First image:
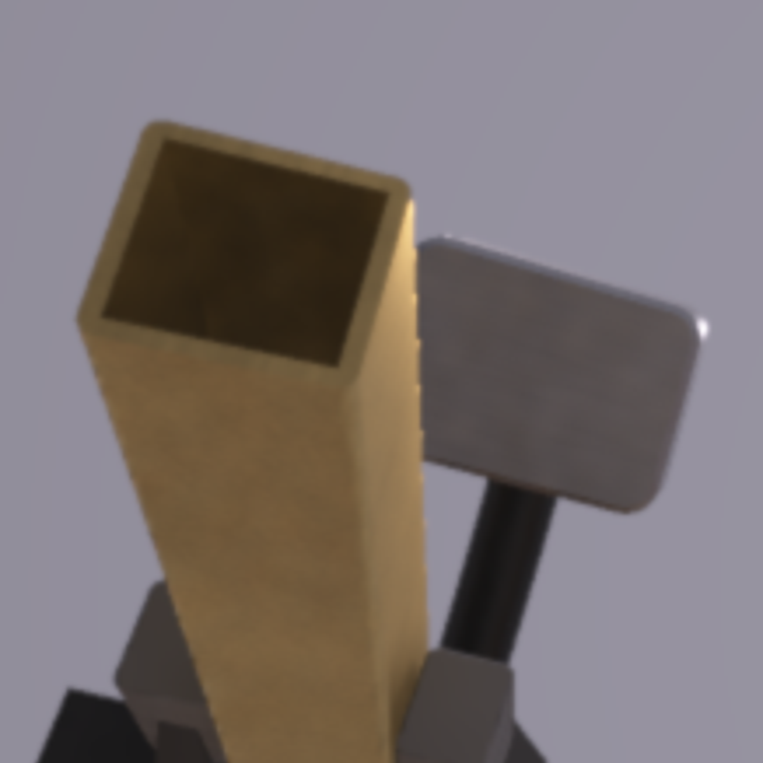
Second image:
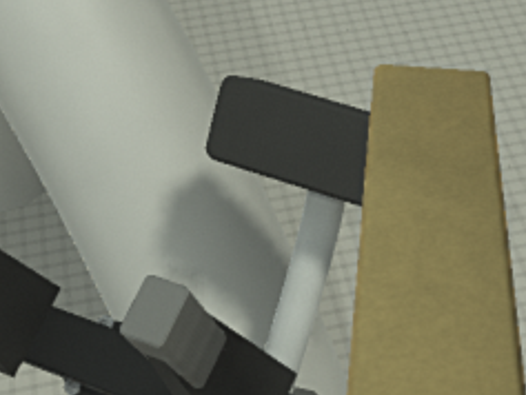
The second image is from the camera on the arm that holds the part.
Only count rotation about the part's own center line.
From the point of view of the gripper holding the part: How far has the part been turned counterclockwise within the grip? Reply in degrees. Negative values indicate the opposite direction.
-5

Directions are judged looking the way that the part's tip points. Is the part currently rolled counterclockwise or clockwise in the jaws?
Clockwise

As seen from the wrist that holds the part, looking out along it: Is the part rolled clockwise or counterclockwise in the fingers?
Clockwise
